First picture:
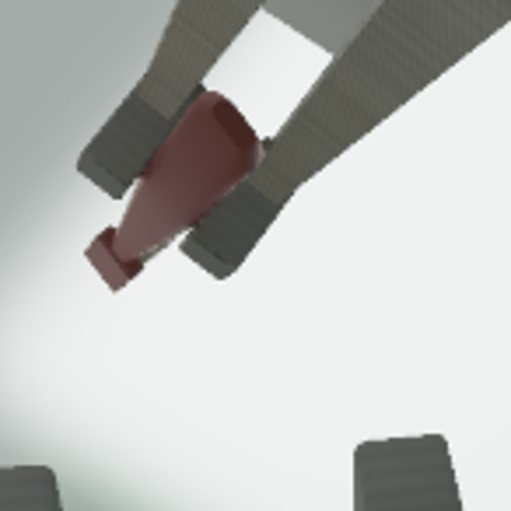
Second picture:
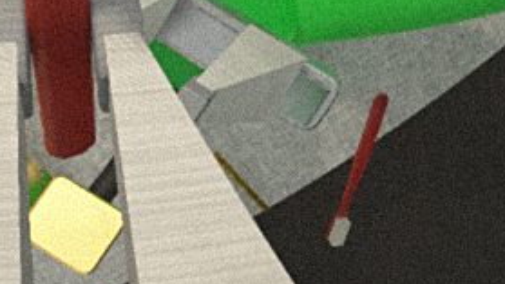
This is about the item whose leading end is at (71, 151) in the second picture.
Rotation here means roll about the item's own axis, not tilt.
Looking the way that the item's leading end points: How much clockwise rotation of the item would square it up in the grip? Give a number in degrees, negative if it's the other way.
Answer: 15
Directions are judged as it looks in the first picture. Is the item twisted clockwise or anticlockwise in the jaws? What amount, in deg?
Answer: clockwise, 15 deg
